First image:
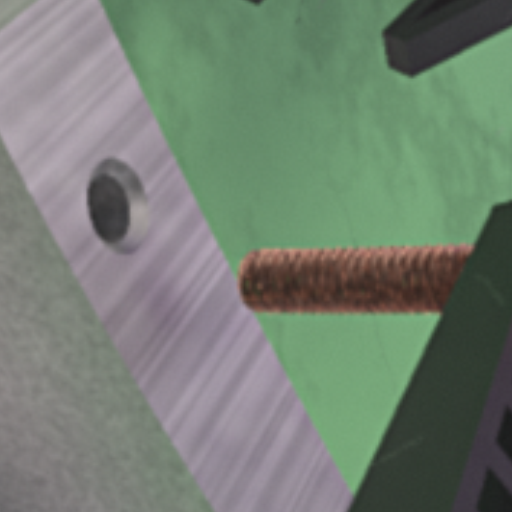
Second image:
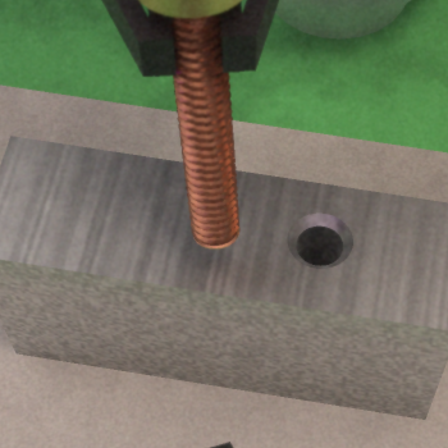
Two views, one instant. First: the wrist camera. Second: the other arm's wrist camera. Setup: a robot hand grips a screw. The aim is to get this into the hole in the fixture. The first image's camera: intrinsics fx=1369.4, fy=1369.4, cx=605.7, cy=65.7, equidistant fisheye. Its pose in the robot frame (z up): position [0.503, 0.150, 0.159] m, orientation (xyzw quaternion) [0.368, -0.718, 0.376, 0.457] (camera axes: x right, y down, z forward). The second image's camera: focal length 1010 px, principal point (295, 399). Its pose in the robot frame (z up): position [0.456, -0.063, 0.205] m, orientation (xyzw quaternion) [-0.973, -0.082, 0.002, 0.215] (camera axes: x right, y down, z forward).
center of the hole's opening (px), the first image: (118, 206)
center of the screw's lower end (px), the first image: (255, 281)
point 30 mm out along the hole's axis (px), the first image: (336, 162)
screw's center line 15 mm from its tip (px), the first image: (356, 280)
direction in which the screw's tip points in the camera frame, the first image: [-0.91, 0.09, 0.40]
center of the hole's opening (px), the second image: (320, 240)
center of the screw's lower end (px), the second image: (216, 232)
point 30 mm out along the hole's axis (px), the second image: (331, 125)
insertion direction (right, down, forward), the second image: [-0.03, 0.42, 0.91]
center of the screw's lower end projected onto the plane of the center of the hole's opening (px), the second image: (217, 258)
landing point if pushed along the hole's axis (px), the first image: (203, 289)
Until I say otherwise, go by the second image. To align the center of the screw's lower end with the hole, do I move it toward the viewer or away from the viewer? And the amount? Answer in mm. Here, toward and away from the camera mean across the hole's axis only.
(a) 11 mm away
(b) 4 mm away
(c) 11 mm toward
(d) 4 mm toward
b
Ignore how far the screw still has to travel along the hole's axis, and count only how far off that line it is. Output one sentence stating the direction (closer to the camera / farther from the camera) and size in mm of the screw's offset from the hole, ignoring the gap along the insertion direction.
The screw is 4 mm closer to the camera.
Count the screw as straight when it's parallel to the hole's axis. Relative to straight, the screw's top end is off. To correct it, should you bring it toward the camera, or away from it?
toward
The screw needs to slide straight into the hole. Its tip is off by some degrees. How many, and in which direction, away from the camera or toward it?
9 degrees, toward the camera.
